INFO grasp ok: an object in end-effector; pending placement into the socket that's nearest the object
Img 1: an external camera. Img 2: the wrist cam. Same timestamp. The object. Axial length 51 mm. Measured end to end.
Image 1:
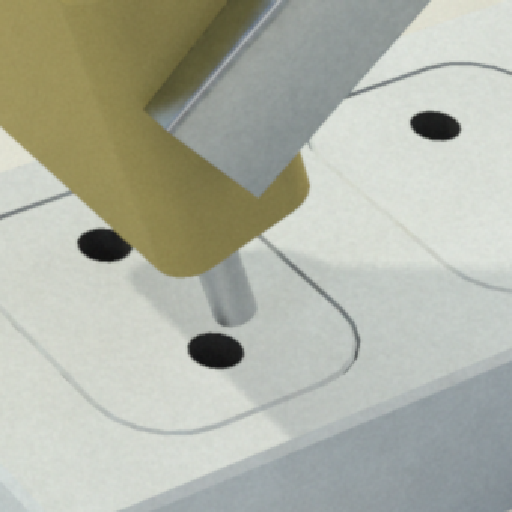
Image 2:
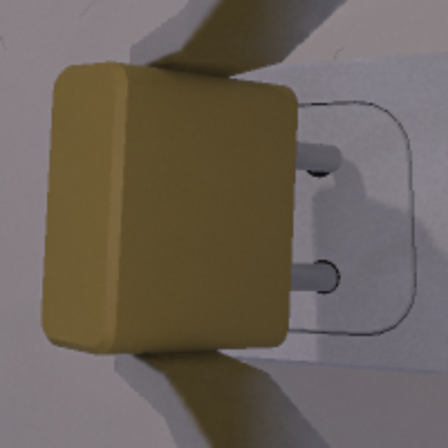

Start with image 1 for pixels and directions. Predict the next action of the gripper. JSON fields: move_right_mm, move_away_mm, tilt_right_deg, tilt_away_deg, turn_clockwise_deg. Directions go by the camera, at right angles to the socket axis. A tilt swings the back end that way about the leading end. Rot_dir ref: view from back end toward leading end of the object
{"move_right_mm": -1.9, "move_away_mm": -2.0, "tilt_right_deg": 19, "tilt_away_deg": 10, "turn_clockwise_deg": -2}

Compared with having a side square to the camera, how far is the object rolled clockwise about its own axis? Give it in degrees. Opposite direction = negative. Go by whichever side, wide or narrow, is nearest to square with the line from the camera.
-20

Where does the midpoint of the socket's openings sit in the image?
(159, 296)

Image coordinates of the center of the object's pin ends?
(182, 265)

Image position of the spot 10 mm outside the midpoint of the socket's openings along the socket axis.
(169, 215)

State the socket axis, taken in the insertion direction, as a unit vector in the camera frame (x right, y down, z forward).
[-0.07, 0.72, 0.69]

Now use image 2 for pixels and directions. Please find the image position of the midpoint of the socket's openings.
(321, 218)

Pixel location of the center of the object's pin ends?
(331, 218)

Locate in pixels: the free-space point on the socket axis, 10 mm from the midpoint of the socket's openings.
(298, 223)

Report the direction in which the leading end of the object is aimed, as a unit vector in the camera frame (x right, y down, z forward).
[0.81, 0.07, 0.58]

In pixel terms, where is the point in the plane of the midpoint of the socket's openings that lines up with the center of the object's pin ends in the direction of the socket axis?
(337, 216)

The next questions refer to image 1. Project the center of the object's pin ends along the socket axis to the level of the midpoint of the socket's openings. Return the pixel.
(179, 287)

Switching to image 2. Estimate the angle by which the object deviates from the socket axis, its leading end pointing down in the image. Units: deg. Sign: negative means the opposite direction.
9

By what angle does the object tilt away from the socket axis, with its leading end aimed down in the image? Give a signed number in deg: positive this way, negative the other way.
9
